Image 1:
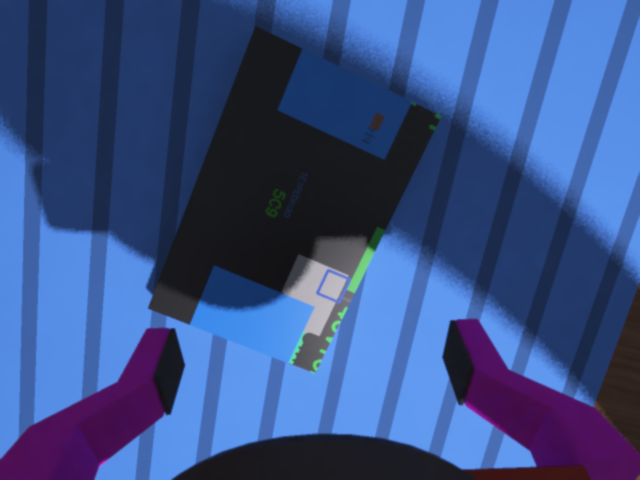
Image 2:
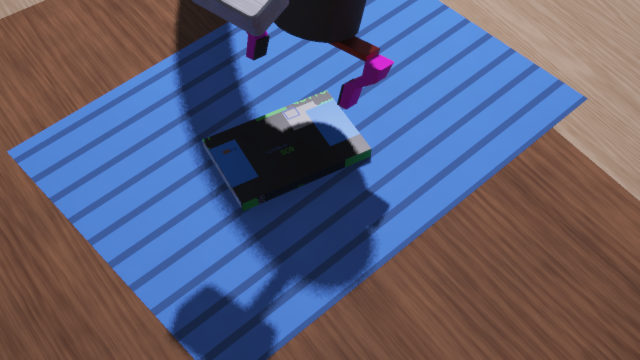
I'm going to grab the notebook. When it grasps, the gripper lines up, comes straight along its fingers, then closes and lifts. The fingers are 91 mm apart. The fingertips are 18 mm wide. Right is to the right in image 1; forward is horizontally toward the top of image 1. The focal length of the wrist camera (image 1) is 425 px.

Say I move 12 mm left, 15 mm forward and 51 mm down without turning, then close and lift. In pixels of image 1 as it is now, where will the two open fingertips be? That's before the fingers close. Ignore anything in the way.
[183, 262] and [385, 257]

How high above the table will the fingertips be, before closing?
8 mm

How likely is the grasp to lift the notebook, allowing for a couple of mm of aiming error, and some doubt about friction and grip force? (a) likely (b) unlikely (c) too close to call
b

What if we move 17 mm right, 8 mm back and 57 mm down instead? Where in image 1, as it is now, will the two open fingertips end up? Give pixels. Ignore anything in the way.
[254, 305] and [443, 299]

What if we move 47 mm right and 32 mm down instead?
[317, 309] and [533, 302]

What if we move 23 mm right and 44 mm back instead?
[252, 455] and [498, 446]

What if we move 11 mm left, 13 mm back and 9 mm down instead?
[159, 368] and [406, 361]

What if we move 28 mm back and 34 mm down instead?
[208, 367] and [417, 361]

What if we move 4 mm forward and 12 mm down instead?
[189, 320] and [436, 313]

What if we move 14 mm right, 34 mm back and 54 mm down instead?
[248, 357] and [435, 351]
